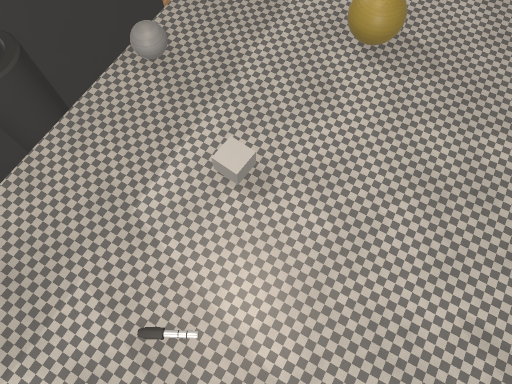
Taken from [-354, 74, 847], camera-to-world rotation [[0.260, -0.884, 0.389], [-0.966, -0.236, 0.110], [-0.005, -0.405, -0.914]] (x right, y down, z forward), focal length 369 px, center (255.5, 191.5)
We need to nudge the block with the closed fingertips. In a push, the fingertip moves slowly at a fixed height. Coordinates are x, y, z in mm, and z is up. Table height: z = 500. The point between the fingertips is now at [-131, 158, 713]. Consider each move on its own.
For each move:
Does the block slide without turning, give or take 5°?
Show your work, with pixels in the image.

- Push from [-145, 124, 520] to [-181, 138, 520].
Center of mass: [234, 160]
Path: [263, 130] to [241, 156]
Looking along the push, its line passes 6 mm left of the center of mass.
Pushing on the left turns it clockwise.
Answer: No.

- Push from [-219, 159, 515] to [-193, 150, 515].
Center of mass: [234, 160]
Path: [210, 186] to [227, 166]
The line of the push goes through the center of mass.
That leaves almost no lever to turn it.
Answer: Yes.
